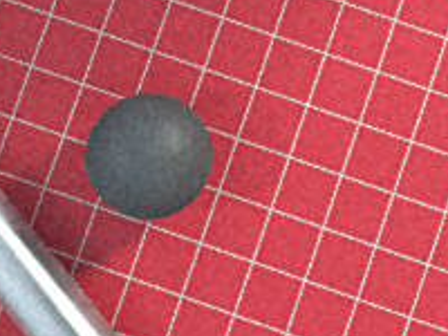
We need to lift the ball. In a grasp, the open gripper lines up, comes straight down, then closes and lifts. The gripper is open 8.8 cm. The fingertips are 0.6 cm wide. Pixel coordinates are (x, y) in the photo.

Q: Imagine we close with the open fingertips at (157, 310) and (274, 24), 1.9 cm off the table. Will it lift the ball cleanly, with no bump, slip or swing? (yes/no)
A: no
